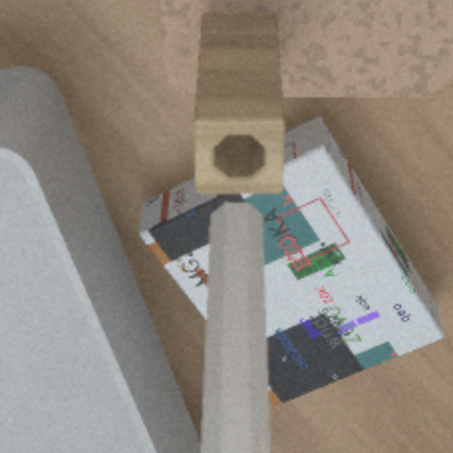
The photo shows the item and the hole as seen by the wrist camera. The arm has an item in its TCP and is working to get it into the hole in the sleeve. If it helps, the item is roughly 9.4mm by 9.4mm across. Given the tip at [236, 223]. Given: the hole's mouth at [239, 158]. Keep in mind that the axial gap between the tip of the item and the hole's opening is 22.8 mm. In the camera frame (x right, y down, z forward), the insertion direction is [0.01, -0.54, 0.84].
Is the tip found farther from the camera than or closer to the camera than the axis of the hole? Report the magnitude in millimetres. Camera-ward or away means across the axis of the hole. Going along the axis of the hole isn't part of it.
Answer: 0 mm

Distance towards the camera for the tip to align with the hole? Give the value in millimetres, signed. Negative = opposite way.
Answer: 0

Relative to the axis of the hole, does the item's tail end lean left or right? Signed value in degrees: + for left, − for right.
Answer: 0

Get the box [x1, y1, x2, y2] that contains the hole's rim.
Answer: [213, 136, 265, 179]

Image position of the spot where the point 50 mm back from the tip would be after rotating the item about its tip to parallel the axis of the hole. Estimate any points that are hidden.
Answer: [235, 434]

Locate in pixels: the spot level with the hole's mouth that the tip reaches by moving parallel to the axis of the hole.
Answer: [236, 156]

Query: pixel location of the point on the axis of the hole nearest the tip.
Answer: [239, 225]
